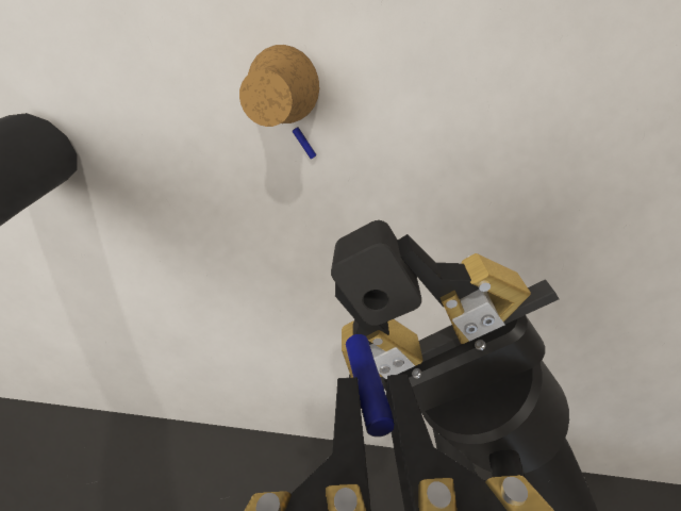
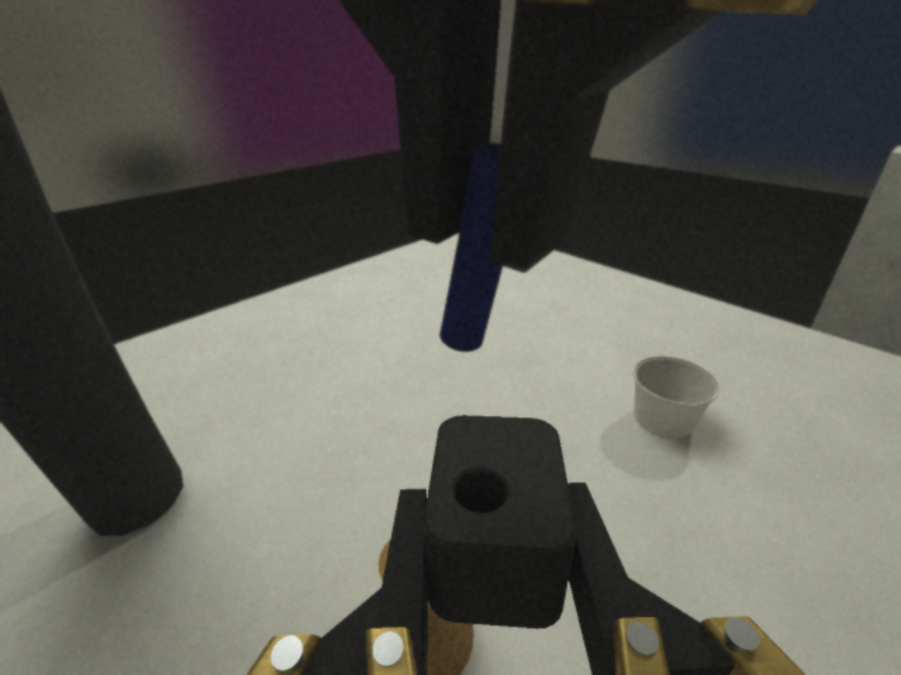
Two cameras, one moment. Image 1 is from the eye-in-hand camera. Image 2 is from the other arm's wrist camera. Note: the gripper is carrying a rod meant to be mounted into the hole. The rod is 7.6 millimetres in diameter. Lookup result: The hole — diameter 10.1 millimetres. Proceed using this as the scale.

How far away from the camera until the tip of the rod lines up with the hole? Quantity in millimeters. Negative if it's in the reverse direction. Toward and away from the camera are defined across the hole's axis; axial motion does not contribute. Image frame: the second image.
-7
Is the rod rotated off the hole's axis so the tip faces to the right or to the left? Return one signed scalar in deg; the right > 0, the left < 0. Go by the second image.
-11
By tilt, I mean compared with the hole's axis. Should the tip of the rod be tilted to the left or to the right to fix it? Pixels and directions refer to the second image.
The tip should be tilted to the right.
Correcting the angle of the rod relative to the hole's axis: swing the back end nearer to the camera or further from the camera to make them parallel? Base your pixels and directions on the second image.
Further
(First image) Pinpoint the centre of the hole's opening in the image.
(375, 300)
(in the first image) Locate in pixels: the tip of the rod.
(356, 342)
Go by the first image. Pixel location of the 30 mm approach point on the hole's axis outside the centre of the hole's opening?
(377, 355)
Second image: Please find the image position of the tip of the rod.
(460, 339)
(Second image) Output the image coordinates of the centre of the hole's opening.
(480, 489)
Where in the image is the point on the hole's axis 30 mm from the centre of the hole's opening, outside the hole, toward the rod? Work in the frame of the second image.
(483, 351)
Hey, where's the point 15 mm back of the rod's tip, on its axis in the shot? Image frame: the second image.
(478, 262)
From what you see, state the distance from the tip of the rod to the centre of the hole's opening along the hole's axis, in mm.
28
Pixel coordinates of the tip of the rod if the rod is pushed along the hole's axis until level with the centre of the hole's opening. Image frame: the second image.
(461, 461)
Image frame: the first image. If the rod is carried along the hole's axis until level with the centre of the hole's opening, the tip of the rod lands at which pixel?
(358, 292)
